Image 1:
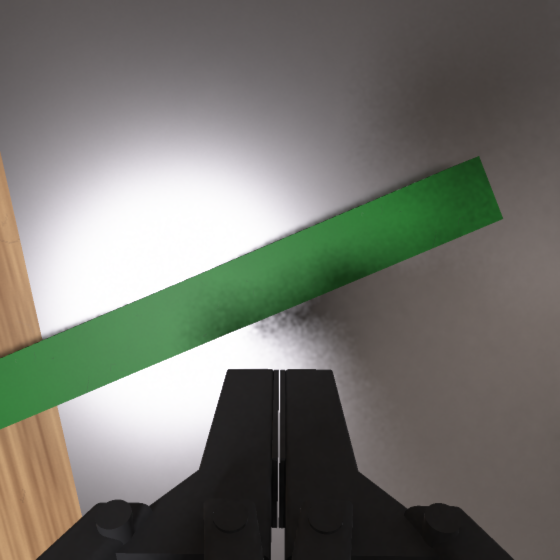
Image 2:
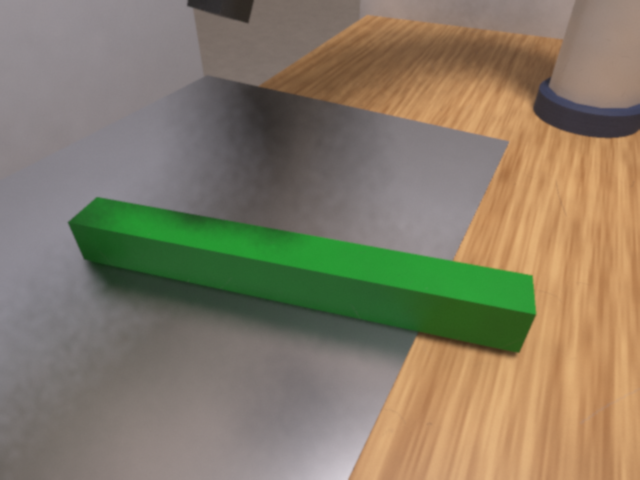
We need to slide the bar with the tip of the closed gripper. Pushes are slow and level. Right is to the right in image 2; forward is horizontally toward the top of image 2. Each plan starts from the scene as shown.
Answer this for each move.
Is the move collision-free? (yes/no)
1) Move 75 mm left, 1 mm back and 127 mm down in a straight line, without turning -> no
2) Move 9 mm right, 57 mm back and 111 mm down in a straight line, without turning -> yes
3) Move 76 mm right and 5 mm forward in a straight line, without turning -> yes
